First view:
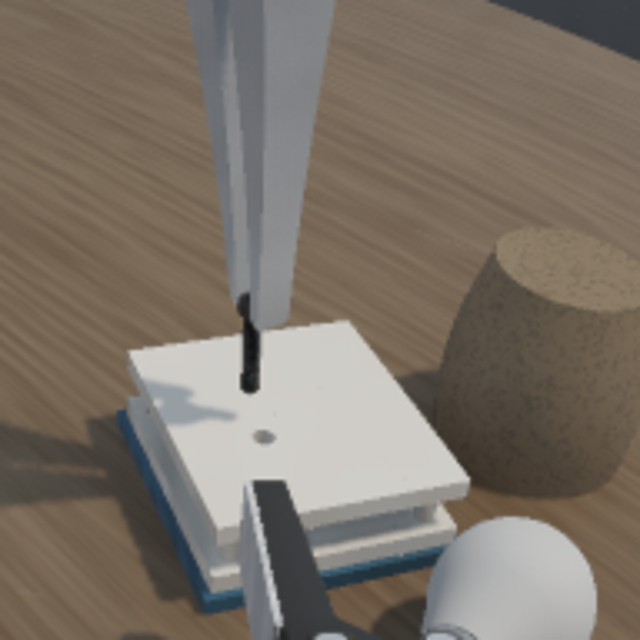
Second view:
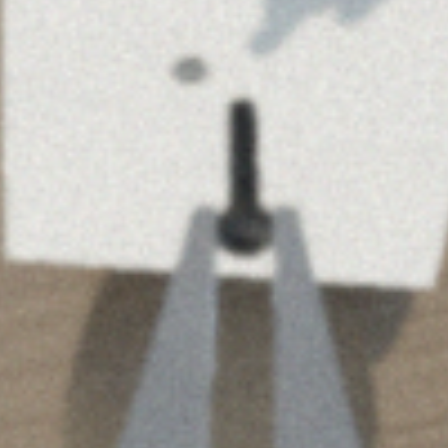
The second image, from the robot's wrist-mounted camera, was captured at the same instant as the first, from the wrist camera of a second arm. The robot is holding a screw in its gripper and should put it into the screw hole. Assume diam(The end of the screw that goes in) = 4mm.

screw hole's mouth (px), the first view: (263, 437)
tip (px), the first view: (249, 389)
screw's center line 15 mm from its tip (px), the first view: (252, 326)
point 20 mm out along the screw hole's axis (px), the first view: (272, 356)
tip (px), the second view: (242, 107)
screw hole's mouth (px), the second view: (190, 70)
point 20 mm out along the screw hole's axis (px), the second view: (180, 186)
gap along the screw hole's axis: 8 mm
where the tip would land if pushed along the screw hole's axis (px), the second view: (243, 66)
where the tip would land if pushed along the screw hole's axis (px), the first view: (246, 419)
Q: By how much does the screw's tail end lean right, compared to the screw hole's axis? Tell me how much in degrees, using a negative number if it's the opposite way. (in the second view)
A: 2
